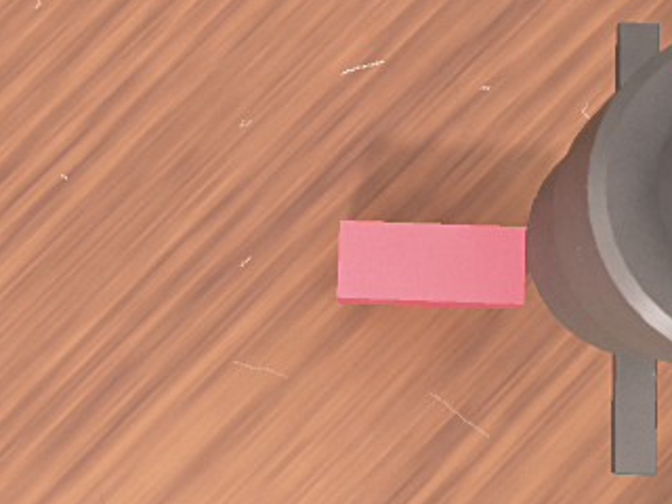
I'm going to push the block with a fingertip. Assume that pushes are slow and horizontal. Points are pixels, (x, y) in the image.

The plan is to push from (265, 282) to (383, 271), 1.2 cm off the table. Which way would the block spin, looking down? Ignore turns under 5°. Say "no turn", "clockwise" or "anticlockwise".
no turn
